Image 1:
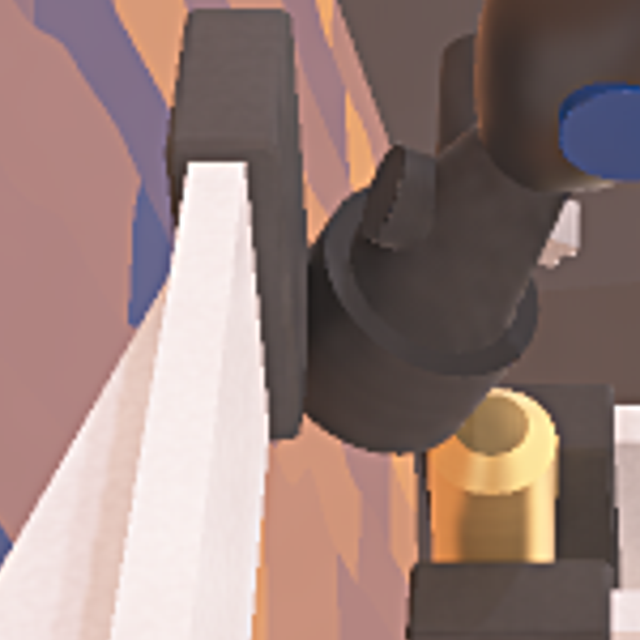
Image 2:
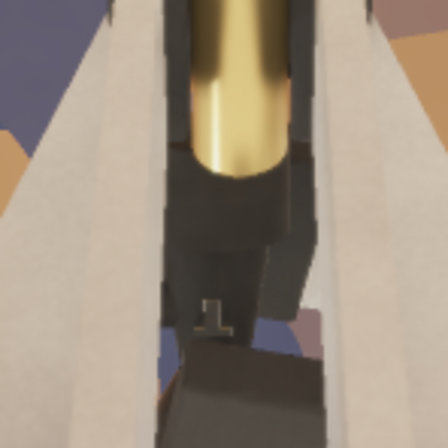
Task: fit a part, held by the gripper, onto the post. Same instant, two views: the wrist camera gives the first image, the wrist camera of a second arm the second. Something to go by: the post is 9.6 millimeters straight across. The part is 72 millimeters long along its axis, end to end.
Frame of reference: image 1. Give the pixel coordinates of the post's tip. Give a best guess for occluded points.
(491, 424)
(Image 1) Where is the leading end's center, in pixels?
(369, 359)
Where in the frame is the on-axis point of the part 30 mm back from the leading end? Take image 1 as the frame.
(554, 117)
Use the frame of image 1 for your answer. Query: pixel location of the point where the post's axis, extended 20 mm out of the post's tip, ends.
(487, 251)
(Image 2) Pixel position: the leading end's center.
(212, 128)
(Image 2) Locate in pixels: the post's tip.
(239, 158)
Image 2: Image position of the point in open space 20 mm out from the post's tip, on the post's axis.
(240, 297)
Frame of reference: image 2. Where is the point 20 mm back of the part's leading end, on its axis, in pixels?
(214, 308)
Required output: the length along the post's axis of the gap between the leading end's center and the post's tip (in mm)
3.7 mm
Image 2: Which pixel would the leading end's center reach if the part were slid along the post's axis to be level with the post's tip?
(212, 101)
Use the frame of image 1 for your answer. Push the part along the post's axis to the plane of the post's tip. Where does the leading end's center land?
(372, 389)
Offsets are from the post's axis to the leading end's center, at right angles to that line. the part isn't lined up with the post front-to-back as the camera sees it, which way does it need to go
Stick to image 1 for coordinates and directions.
forward, toward the camera
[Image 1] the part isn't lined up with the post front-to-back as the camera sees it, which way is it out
back, away from the camera
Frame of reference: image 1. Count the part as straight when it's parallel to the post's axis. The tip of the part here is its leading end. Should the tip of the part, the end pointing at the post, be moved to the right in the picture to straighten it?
Yes
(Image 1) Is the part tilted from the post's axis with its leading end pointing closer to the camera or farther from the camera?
farther
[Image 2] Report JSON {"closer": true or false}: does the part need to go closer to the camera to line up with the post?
{"closer": true}
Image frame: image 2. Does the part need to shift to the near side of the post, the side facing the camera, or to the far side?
near
